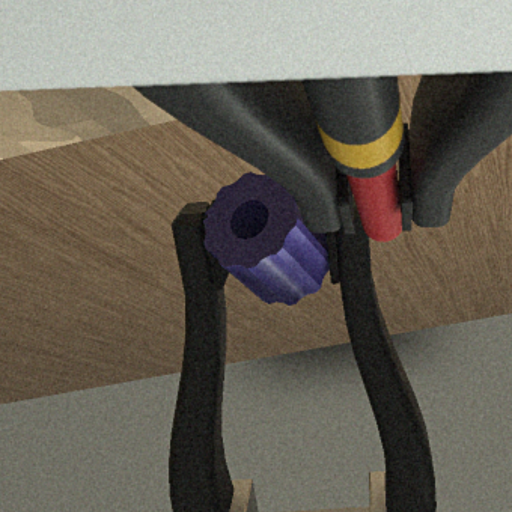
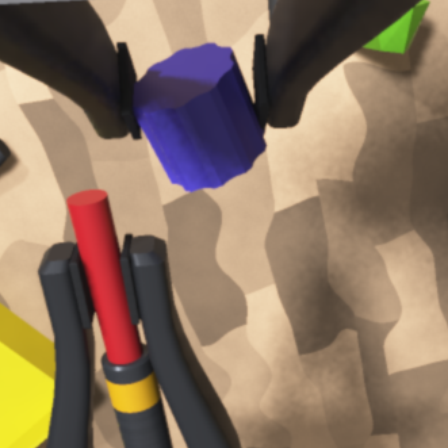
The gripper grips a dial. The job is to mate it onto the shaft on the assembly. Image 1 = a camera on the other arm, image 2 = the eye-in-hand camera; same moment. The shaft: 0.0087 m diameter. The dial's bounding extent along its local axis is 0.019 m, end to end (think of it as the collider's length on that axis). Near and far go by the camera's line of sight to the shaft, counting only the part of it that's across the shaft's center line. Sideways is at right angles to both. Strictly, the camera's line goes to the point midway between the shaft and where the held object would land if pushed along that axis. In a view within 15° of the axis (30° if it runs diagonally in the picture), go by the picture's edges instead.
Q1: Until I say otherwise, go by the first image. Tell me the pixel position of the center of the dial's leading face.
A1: [249, 219]
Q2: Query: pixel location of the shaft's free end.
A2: [383, 220]
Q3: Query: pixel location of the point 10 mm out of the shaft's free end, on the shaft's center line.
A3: [386, 235]
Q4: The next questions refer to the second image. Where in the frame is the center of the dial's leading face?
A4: [217, 155]
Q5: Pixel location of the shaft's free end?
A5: [86, 197]
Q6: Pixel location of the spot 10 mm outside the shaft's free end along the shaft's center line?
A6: [75, 150]
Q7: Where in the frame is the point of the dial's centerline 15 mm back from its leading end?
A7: [188, 93]
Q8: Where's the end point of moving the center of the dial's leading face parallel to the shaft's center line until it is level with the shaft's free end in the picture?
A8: [220, 174]
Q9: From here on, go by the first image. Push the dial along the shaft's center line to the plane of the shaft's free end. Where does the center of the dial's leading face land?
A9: [244, 213]
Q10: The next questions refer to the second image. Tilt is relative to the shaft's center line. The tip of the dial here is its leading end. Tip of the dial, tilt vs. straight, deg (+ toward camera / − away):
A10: -12°
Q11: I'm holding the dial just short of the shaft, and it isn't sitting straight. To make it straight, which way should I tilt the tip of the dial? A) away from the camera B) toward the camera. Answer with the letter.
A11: B
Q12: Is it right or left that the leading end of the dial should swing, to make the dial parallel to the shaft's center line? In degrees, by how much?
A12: left, 17 degrees
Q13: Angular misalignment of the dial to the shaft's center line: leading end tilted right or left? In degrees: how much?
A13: right, 17 degrees
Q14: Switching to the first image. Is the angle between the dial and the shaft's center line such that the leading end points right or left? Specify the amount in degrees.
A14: left, 9 degrees
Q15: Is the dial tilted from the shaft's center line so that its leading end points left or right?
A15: left
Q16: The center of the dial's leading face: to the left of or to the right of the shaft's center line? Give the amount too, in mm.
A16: left, 24.7 mm
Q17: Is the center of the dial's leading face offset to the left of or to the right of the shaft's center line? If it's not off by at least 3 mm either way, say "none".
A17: left
